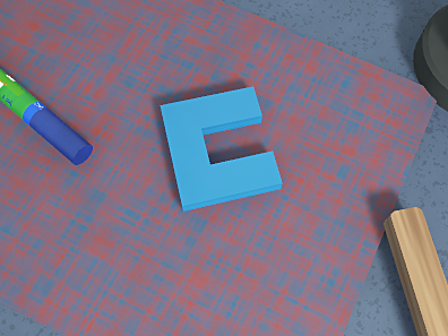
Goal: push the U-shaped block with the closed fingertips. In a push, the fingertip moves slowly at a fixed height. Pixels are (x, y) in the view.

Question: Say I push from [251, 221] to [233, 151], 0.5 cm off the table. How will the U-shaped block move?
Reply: It slides, and turns counterclockwise by about 10° (seen from above).
